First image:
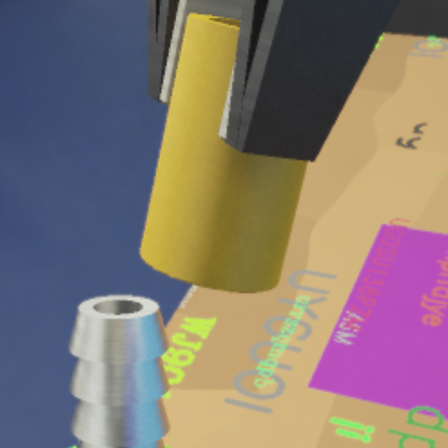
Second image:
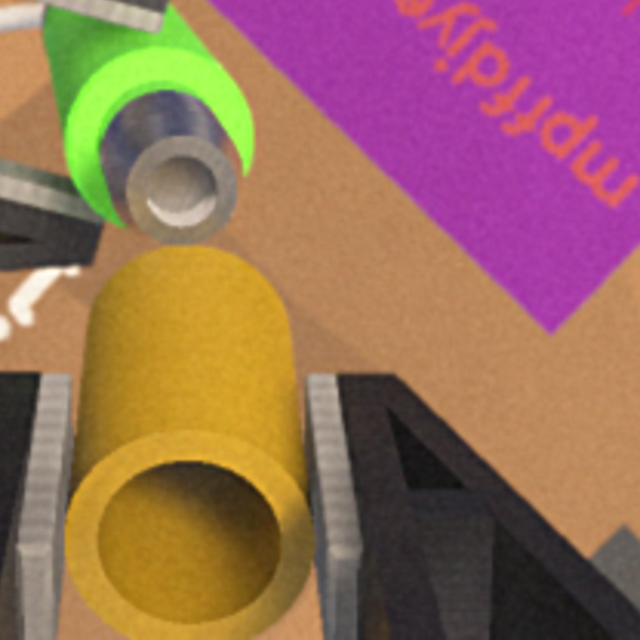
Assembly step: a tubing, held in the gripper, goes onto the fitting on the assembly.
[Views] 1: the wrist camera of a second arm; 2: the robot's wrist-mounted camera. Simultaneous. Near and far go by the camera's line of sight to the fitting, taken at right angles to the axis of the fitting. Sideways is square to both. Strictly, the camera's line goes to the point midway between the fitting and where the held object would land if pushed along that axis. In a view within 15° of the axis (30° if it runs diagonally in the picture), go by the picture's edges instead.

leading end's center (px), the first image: (209, 267)
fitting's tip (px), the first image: (118, 307)
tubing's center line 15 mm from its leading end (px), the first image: (234, 153)
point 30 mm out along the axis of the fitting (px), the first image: (114, 64)
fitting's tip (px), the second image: (182, 191)
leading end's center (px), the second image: (187, 338)
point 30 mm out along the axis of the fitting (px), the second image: (225, 284)
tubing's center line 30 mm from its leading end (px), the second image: (189, 539)
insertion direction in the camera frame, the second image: [-0.07, -0.07, 1.00]
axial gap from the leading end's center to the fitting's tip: 4 mm
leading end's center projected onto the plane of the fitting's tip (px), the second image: (183, 324)
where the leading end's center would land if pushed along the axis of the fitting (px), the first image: (208, 297)

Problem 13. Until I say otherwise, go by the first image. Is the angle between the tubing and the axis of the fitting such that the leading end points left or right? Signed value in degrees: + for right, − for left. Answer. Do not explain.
-12

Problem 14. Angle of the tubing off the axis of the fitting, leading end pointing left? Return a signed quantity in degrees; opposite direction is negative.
12

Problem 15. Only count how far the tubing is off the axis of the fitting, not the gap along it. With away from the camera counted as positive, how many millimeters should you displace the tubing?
-4 mm

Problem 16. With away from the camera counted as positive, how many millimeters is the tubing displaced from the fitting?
4 mm

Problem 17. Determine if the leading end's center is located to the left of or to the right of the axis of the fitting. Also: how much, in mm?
right, 11 mm

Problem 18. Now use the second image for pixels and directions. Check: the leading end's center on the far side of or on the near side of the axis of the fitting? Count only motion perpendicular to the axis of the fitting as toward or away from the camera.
far side

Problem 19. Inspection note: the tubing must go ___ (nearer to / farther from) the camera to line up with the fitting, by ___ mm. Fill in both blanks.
Nearer to, 11 mm
